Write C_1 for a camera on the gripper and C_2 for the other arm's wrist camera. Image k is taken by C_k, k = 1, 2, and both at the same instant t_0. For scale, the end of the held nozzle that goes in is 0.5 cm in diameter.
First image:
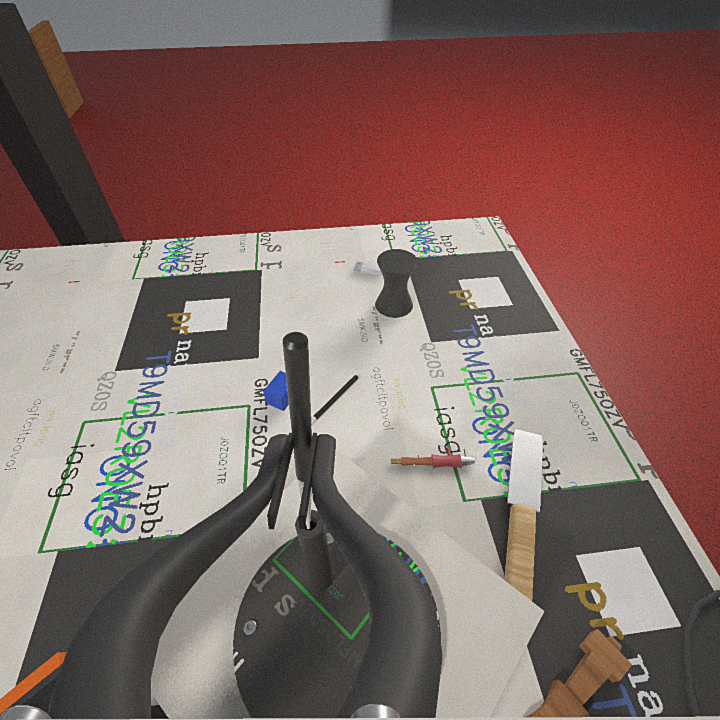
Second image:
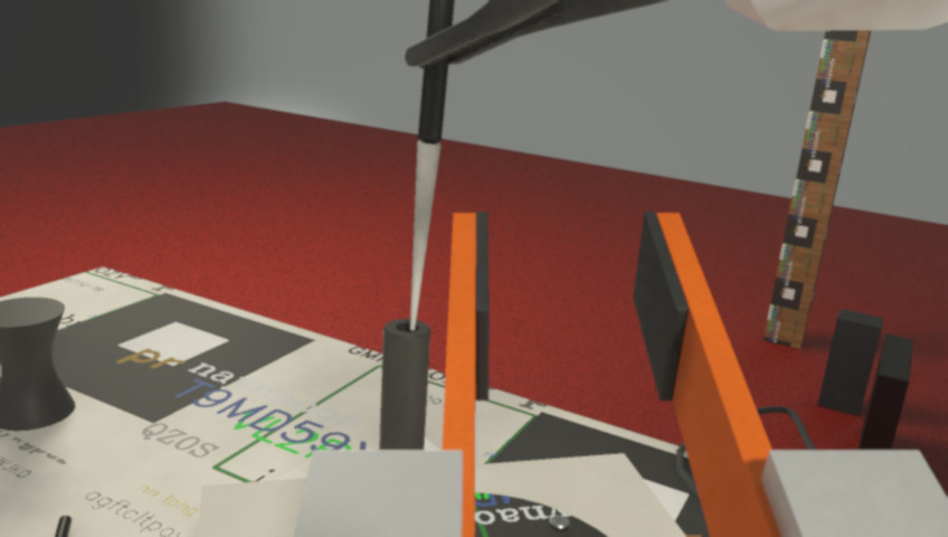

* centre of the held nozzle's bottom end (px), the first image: (308, 527)
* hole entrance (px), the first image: (309, 523)
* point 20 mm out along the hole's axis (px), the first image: (304, 501)
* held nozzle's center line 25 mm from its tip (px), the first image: (306, 500)
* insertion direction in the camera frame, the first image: [0.00, 0.66, 0.75]
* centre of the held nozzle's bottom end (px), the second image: (412, 329)
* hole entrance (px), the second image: (407, 327)
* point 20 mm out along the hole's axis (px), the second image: (411, 245)
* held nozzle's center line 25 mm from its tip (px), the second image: (421, 224)
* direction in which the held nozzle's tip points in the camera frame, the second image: [-0.11, 0.95, 0.28]
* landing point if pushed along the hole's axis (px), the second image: (412, 329)
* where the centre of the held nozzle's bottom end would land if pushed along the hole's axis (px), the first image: (308, 528)

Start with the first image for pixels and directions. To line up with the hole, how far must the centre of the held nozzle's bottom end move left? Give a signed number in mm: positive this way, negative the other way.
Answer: -0.8

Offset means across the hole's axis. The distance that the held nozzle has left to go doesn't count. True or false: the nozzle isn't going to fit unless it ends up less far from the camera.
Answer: False

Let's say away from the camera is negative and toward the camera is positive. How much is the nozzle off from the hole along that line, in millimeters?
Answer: +1.6 mm

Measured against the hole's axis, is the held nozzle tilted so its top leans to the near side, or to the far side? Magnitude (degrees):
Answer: 1° to the near side

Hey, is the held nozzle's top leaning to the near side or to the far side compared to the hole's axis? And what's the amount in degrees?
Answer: 1° to the near side

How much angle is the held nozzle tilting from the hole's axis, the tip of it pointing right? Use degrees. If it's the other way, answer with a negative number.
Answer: -3

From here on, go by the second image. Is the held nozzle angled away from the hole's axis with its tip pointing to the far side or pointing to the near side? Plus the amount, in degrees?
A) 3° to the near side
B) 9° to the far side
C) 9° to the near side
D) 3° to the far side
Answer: A
